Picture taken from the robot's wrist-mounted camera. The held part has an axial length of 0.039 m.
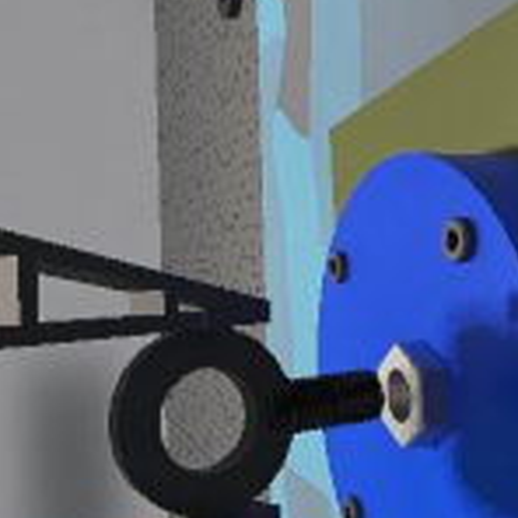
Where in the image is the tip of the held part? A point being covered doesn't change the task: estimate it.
[371, 394]

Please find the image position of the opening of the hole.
[398, 395]

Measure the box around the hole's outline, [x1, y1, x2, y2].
[386, 368, 411, 423]

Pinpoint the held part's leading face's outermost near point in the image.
[385, 393]

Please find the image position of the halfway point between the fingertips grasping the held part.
[261, 412]

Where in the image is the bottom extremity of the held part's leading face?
[375, 420]

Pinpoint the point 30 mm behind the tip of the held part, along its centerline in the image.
[180, 422]

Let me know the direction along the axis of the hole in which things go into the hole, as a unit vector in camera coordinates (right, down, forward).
[0.94, -0.02, 0.34]

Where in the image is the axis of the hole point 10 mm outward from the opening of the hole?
[340, 401]

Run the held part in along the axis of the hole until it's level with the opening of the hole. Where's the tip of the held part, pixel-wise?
[413, 390]

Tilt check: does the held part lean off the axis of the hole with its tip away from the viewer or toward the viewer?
Away

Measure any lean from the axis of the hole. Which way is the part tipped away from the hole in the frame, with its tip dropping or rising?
rising

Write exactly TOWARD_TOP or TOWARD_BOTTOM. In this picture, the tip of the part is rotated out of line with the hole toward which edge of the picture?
TOWARD_TOP

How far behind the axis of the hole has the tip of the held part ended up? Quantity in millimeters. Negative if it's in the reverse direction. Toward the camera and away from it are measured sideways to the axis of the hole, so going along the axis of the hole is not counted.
-5.4

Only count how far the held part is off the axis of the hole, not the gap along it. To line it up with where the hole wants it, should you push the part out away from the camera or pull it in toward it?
Push out
